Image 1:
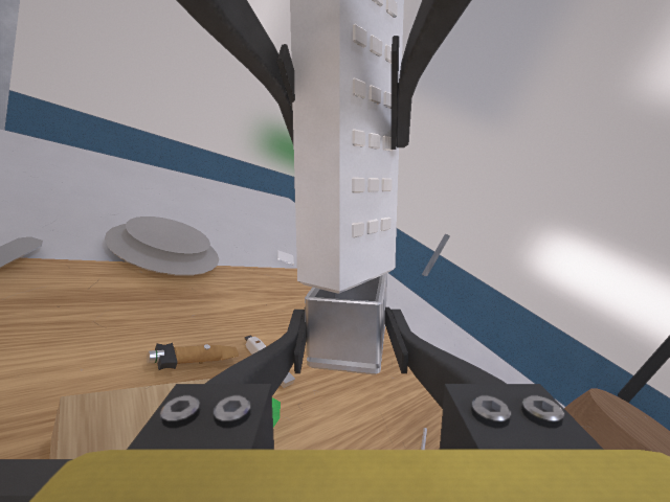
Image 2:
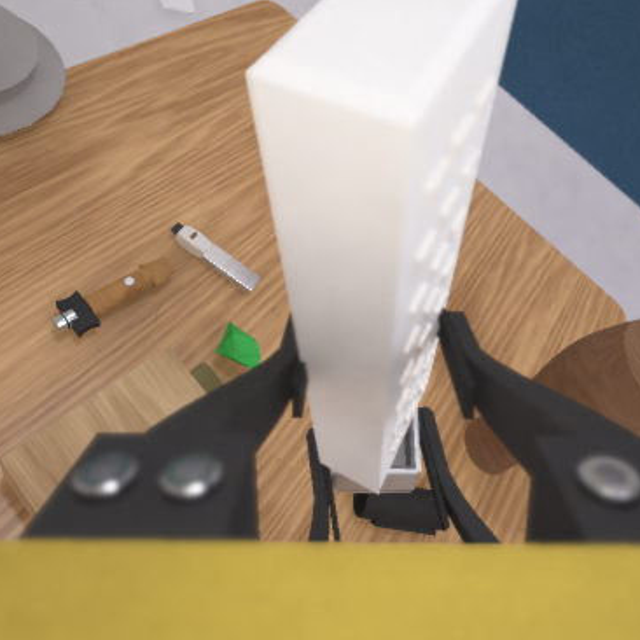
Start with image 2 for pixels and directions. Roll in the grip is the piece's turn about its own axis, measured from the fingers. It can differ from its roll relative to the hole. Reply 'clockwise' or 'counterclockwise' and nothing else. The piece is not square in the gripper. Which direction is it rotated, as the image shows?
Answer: clockwise
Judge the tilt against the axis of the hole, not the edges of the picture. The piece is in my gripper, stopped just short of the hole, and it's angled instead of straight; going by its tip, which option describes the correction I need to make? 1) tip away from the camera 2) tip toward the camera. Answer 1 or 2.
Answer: 1
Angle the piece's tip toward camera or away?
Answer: away
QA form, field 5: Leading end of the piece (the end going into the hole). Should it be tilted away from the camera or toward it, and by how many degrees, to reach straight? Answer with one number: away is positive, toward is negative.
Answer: 3°
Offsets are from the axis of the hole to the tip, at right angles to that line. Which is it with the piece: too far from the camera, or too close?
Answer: Too close to the camera, 7 mm.
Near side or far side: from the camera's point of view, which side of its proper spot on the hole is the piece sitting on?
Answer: Near side
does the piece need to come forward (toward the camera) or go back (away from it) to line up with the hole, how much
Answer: back, 7 mm
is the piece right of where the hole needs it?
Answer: yes
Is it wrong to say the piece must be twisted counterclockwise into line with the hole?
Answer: No
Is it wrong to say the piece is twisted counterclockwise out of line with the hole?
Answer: Yes
